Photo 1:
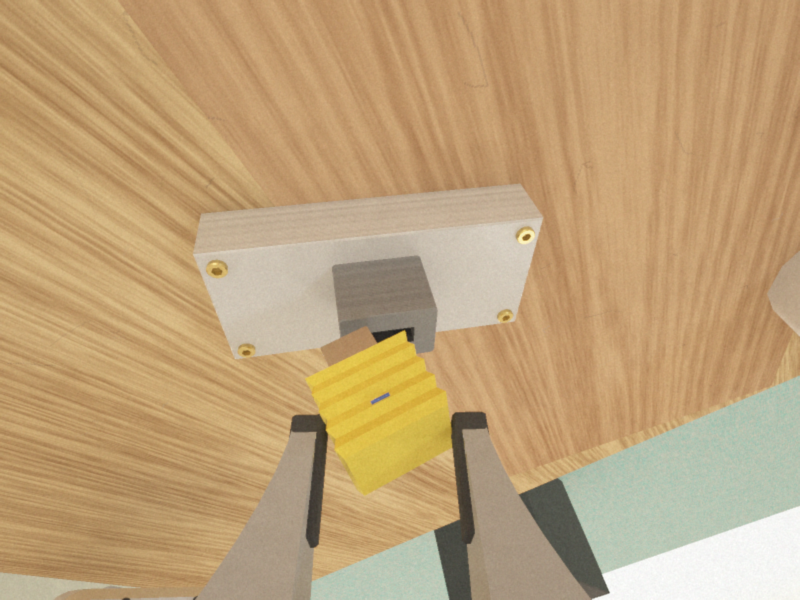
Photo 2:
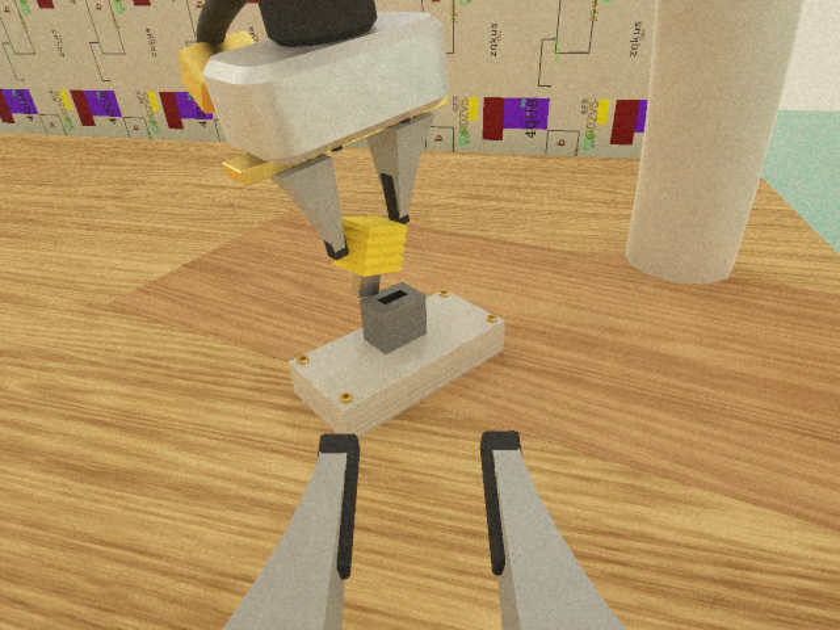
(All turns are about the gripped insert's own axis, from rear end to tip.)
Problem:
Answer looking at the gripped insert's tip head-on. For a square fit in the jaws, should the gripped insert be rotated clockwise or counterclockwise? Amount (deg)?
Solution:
counterclockwise, 10°
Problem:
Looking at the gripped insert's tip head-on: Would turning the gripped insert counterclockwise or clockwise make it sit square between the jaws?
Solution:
counterclockwise
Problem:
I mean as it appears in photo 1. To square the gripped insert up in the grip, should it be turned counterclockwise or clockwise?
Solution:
clockwise
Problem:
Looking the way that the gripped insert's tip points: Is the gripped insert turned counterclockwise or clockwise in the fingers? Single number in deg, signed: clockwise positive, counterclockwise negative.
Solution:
-10
